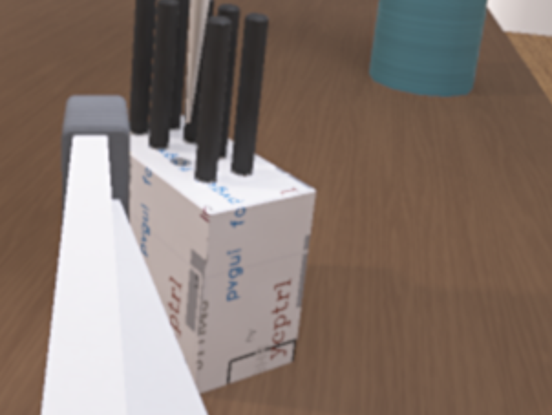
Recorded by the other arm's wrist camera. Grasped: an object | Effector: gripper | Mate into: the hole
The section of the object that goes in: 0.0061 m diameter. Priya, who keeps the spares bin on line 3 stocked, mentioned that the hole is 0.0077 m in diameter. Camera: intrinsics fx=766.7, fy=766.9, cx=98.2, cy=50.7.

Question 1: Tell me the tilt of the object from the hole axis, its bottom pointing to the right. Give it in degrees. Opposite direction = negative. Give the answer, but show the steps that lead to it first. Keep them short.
Bottom at (187,122)
30 mm back along its center line: (196,36)
If it were straight, that would be at (194,35)
The difference has a component of 1.8 px to the right
At about 3.11 px/mm, that's 1.8 / 3.11 = 0.6 mm
Its back end leans asin(0.6 / 30) = 1° that way, so its bottom points to the left
=> -1
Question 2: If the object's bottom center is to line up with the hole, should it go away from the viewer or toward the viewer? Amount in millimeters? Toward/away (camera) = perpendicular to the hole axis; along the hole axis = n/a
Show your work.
Bottom at (187,122), hole at (180,161)
Gap along the axis ≈ 13.1 mm
Pushed straight in, it lands at (184,158)
Its miss has a component of 4.2 px away from the viewer
Scale that way ≈ 1.17 px/mm
Offset = 4.2 / 1.17 = 3.6 mm
=> Toward, 3.6 mm
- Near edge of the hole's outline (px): (180,166)
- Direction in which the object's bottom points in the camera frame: [-0.06, 0.95, 0.30]
